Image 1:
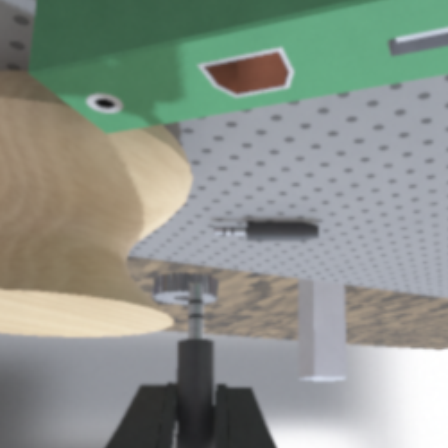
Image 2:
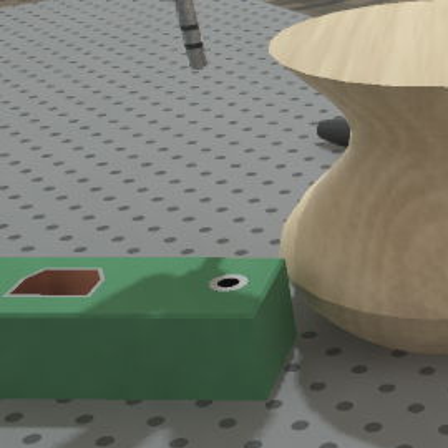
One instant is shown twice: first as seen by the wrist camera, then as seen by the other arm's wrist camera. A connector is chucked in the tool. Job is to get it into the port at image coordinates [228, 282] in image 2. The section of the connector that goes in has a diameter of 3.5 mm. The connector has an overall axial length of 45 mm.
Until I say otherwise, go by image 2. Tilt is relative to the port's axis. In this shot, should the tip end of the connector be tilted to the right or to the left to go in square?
It should be tilted to the left.
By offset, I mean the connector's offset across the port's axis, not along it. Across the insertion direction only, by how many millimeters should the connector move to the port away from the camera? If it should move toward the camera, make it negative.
-30 mm
